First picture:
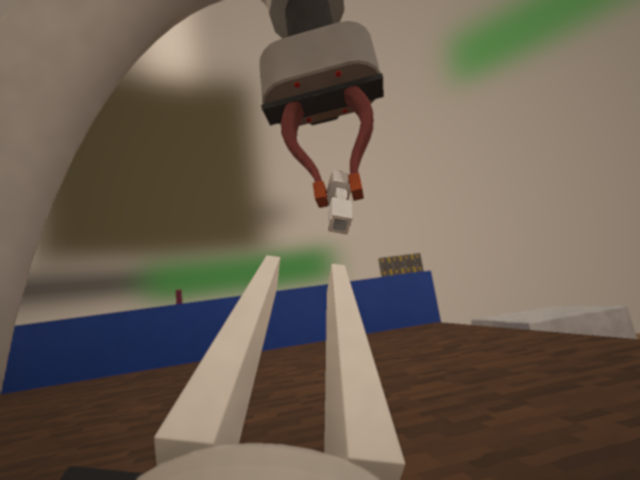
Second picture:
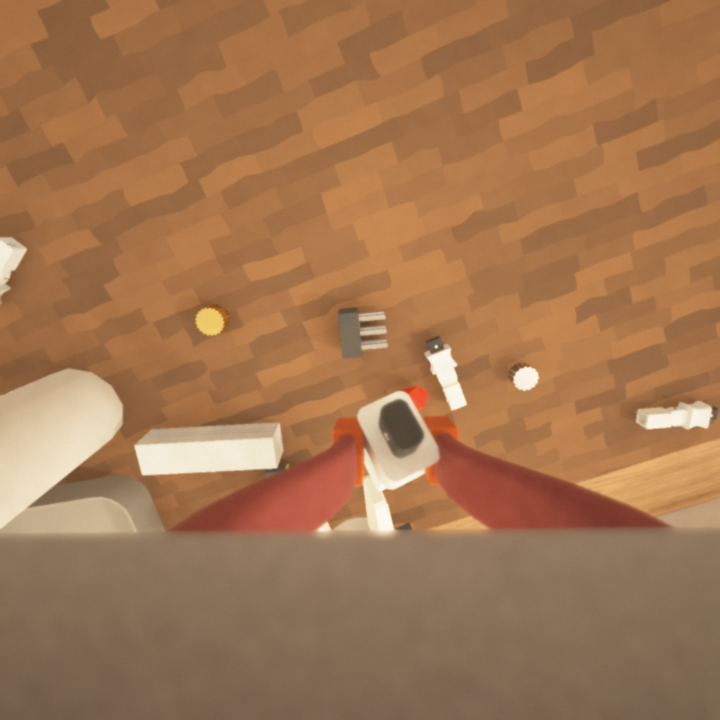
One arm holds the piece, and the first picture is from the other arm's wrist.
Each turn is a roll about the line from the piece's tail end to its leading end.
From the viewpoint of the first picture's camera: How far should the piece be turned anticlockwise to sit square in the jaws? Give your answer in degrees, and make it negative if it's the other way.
26
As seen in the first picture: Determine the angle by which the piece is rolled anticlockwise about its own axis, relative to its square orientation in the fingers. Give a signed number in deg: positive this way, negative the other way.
-26
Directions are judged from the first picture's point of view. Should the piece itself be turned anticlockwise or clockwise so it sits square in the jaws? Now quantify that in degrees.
anticlockwise, 26°
